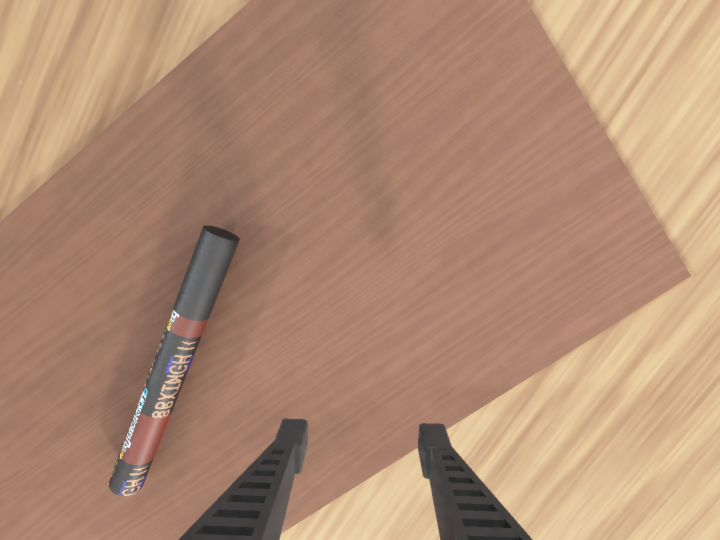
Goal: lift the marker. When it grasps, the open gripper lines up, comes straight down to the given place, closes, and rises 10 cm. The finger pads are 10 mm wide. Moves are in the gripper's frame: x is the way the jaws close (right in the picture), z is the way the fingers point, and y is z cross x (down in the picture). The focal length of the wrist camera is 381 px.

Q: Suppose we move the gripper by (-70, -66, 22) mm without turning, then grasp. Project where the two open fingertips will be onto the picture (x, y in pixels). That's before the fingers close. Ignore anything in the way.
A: (154, 260) and (257, 263)

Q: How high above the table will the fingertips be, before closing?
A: 13 mm

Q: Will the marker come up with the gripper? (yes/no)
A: no
